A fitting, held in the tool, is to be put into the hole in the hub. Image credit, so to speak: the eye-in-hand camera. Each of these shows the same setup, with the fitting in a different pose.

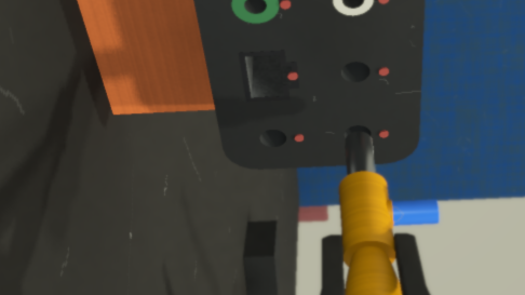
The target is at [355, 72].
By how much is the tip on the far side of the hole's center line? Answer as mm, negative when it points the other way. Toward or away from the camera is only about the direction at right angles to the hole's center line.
+7.3
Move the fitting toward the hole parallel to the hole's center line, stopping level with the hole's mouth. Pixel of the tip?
[355, 96]

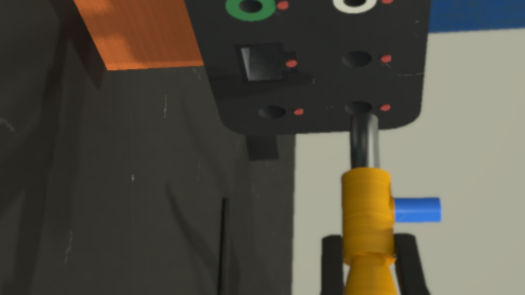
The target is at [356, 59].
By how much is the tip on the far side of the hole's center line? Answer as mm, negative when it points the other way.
+4.4
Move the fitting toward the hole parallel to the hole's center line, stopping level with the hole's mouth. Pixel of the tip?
[360, 70]

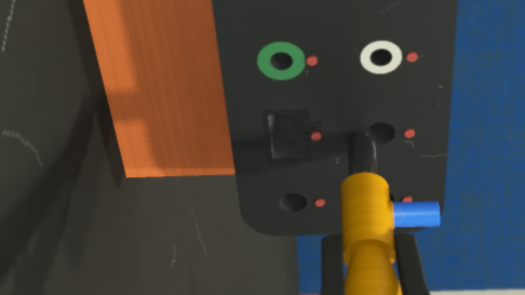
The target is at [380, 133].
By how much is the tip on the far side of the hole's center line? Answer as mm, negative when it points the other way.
+1.8
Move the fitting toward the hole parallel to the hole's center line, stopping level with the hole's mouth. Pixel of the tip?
[360, 141]

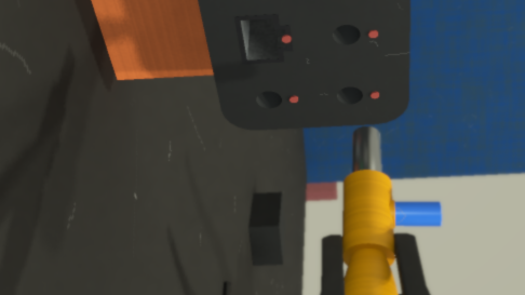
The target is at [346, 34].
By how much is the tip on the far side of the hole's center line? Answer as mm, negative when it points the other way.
+5.8
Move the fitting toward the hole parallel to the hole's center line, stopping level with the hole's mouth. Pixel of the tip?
[360, 53]

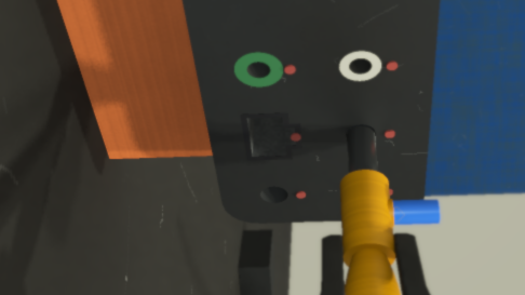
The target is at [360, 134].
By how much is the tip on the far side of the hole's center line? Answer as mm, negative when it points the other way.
0.0
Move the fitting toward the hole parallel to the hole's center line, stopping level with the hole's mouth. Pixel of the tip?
[360, 134]

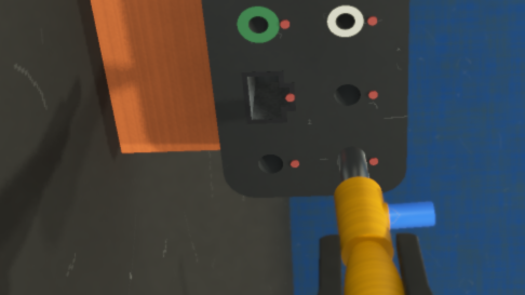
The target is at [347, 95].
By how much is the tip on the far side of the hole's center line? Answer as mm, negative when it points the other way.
0.0
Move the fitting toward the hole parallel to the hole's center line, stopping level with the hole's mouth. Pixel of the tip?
[347, 95]

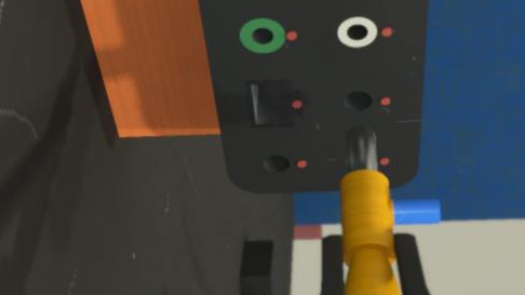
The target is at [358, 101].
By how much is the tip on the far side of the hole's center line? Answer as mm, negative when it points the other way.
-2.6
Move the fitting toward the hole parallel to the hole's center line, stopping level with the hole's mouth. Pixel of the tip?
[357, 92]

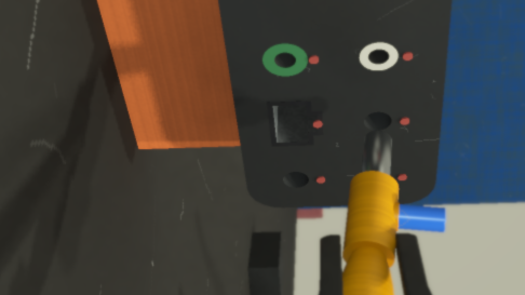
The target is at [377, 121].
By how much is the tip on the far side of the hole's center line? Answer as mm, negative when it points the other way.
-7.0
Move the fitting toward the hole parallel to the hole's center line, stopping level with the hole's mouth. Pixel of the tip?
[374, 99]
